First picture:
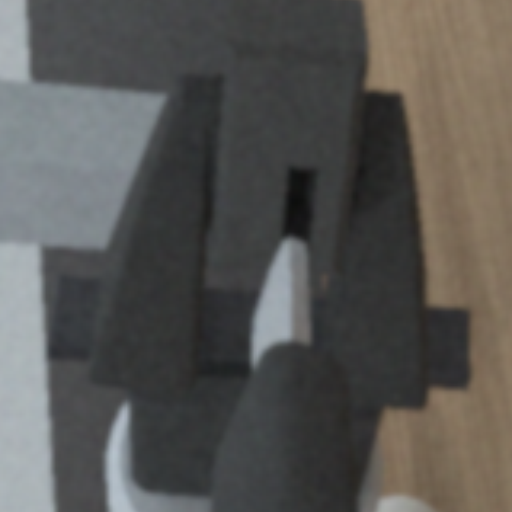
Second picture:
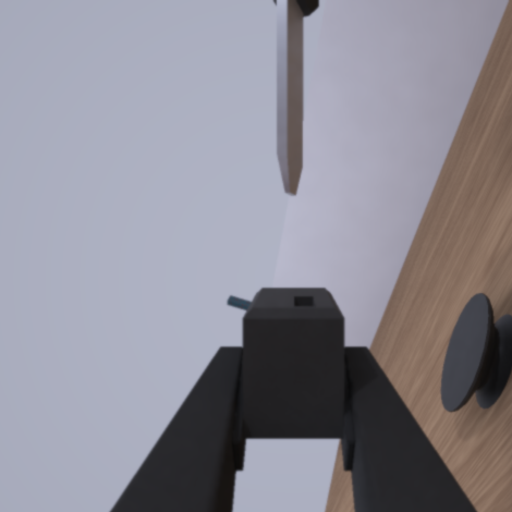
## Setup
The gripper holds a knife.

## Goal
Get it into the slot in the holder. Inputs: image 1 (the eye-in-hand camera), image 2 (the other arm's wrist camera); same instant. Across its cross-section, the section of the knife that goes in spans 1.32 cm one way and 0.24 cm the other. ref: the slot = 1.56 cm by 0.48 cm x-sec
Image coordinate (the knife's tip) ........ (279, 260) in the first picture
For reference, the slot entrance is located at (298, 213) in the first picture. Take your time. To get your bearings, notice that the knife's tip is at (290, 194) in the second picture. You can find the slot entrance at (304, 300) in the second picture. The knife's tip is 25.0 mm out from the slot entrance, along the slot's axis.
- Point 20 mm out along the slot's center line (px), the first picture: (299, 272)
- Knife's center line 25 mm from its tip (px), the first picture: (279, 335)
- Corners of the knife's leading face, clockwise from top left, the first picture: (282, 243), (290, 246), (276, 277), (269, 274)
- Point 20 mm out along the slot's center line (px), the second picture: (304, 215)
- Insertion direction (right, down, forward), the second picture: [0.00, 0.99, 0.11]
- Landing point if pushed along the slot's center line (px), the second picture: (290, 298)
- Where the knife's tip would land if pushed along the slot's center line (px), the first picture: (280, 186)

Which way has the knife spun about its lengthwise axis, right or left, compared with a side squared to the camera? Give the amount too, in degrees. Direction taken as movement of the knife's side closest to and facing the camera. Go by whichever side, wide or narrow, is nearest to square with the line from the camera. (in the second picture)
17 deg left

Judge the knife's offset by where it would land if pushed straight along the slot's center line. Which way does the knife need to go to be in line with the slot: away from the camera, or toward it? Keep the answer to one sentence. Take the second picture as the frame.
It needs to go toward the camera.

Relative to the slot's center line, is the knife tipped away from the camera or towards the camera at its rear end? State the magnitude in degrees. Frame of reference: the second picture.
5 deg away

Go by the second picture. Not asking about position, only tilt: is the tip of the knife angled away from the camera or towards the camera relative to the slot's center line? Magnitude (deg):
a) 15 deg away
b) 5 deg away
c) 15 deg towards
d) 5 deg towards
d

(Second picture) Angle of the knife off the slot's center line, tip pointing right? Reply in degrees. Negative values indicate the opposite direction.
0

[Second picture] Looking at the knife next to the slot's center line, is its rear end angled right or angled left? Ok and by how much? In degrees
0 deg

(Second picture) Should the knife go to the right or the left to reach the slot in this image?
The right

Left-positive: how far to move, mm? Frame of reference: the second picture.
-3.3 mm

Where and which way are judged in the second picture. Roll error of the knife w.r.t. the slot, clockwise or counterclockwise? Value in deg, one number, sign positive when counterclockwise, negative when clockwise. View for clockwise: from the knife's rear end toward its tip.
-17
